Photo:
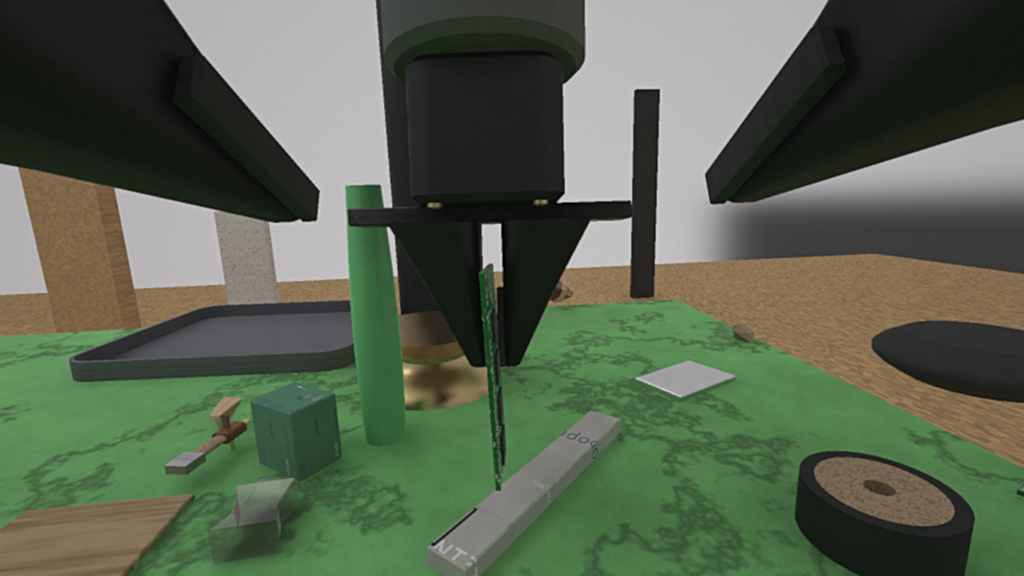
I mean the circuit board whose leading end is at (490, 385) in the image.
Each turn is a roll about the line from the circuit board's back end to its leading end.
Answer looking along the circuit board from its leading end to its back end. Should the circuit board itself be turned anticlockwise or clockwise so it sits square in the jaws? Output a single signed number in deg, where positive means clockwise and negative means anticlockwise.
2
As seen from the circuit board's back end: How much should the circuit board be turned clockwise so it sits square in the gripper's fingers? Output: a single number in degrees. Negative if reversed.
-2
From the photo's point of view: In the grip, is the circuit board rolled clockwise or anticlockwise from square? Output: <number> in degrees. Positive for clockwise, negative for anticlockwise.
-2
